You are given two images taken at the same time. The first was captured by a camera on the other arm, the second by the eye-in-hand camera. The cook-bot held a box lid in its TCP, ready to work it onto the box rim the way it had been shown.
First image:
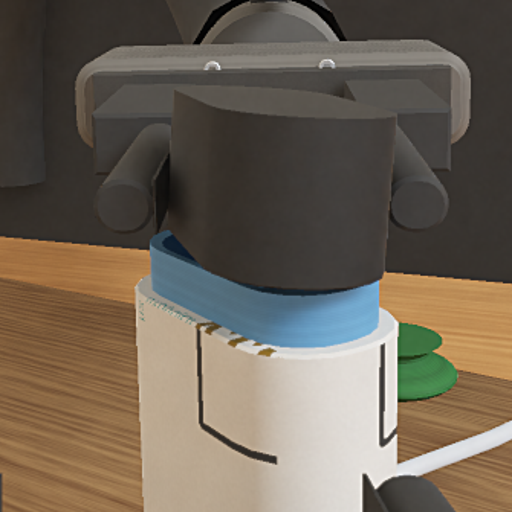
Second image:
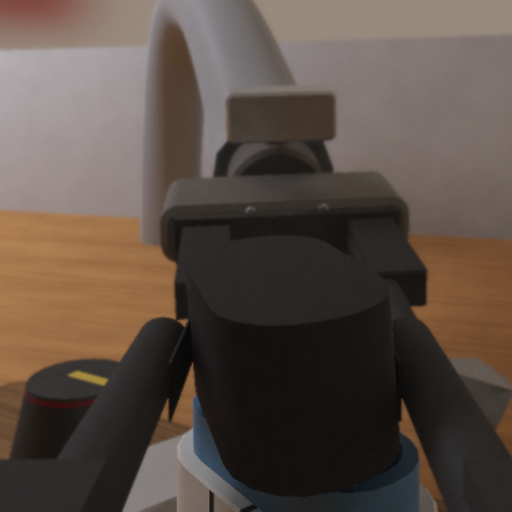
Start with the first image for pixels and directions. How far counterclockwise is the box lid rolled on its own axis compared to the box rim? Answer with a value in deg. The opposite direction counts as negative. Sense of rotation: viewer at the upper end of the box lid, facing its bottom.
-20

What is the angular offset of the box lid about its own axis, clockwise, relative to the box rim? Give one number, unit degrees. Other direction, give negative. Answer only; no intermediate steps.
20

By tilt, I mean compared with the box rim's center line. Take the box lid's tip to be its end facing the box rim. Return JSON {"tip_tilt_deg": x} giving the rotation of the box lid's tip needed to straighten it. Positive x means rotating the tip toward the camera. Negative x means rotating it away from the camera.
{"tip_tilt_deg": -3}

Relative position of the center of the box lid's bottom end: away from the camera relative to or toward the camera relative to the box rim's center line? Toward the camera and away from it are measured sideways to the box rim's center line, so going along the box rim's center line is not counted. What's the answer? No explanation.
toward

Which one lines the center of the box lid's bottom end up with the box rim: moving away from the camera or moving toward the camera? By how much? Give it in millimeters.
away, 2.2 mm

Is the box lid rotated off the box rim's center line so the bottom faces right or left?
left

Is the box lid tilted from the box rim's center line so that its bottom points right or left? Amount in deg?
left, 4°

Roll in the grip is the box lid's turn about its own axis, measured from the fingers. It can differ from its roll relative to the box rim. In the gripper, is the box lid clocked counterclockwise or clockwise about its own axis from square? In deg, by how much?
counterclockwise, 17°

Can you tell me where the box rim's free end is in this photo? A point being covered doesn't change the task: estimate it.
x=257, y=254

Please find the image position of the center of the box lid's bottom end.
x=266, y=247

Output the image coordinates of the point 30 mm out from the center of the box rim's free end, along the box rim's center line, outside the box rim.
x=254, y=101

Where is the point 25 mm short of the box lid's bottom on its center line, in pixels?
x=275, y=117

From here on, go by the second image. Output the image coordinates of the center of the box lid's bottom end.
x=287, y=407

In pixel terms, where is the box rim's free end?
x=296, y=422

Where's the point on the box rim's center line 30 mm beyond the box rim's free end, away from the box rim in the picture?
x=296, y=272

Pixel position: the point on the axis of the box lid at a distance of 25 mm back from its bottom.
x=277, y=286

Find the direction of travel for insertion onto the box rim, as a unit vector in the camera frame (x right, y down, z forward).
[0.00, 1.00, 0.00]

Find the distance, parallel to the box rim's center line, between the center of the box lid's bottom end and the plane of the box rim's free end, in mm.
2.1 mm

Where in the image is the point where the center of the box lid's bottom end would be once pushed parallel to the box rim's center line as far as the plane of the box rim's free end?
x=287, y=417

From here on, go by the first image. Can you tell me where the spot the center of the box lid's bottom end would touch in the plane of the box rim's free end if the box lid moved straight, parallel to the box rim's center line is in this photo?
x=267, y=257
